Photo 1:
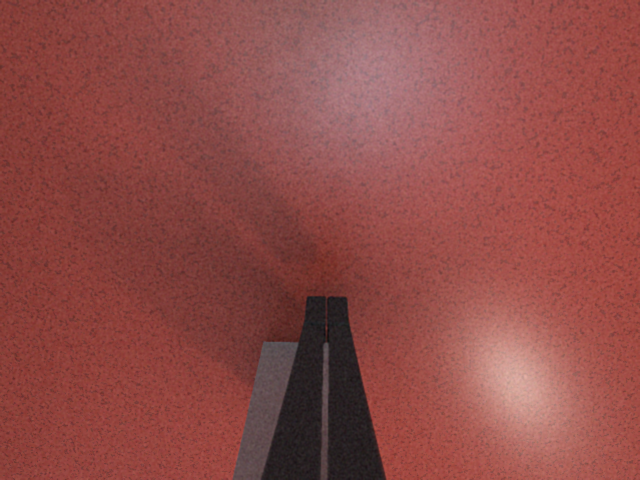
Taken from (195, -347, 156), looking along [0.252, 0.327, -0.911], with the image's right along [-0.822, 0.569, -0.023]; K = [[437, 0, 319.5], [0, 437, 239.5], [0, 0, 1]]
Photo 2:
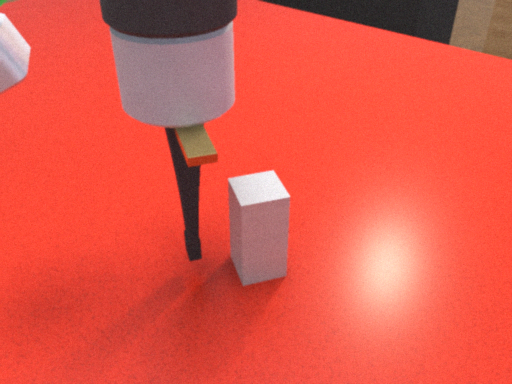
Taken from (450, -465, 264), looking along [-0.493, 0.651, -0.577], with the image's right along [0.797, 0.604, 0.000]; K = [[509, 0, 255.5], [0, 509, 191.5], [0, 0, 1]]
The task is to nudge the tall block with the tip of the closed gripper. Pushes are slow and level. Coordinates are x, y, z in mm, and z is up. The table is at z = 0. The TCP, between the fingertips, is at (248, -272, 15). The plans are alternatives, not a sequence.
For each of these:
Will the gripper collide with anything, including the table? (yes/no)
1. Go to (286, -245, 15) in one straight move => yes
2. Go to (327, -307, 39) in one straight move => no
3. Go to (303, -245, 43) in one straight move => yes
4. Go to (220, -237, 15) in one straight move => no
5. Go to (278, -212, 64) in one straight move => yes
